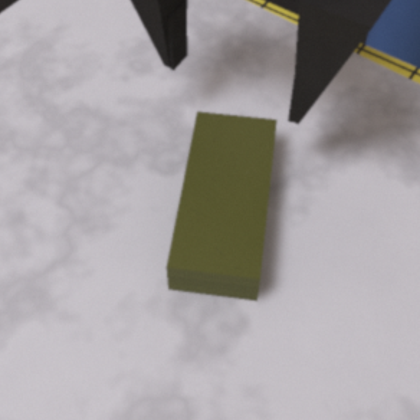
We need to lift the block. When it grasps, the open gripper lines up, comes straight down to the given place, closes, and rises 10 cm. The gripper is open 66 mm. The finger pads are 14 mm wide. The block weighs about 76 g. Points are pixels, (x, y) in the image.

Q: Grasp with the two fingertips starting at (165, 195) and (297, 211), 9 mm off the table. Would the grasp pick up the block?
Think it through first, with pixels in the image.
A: Way in: clear.
The fingers overlap it by 13 mm from their tips.
Width at the pads: 41 mm
Once gripped, the pads press on it head-on.
Weight: about 76 g
Center of mass: (225, 200), 0 mm horizontally from the middle of where it's gripped
The pads can hold that.
Answer: Yes.
